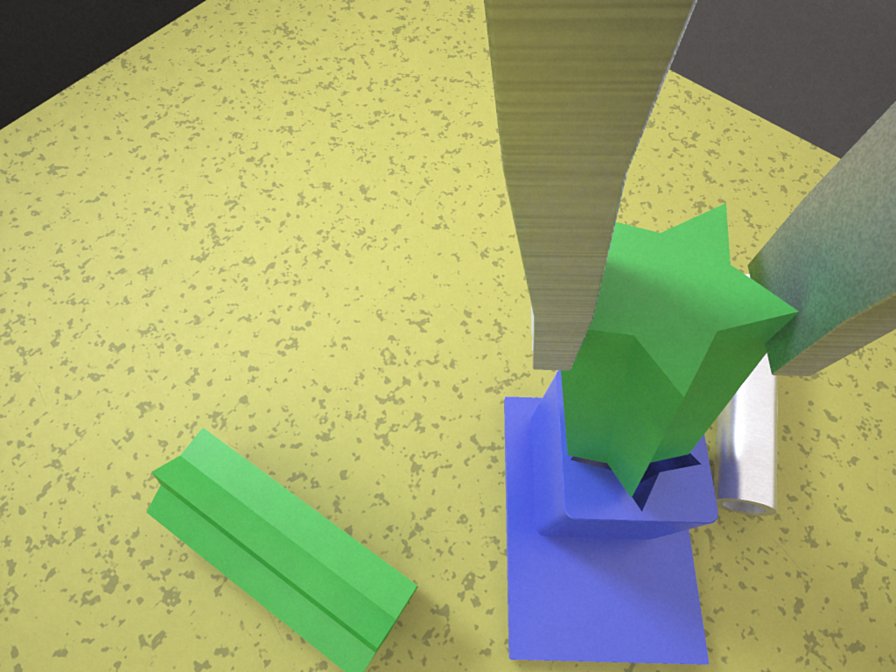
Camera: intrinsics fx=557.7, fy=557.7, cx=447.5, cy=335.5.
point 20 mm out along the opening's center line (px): (653,425)
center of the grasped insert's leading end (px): (625,436)
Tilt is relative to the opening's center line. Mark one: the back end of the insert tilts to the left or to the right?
left
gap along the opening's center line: 6.1 mm
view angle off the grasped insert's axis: 15°
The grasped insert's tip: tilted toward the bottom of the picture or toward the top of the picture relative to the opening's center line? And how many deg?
0°
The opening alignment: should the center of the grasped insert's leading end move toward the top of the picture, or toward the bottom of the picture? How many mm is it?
down, 0.1 mm
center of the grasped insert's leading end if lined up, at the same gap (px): (639,436)
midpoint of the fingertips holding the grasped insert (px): (662,315)
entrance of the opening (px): (633,440)
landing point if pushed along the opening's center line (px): (619,440)
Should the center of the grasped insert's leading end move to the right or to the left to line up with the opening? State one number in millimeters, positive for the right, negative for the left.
+5.0
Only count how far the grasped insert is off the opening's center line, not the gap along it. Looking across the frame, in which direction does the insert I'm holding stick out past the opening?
To the left.
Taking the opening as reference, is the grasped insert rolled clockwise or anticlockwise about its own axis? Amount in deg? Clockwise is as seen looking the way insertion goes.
clockwise, 1°
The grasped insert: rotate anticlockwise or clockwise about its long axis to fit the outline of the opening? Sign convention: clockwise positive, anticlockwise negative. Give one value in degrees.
-1
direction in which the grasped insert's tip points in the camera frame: [0.21, 0.41, 0.89]
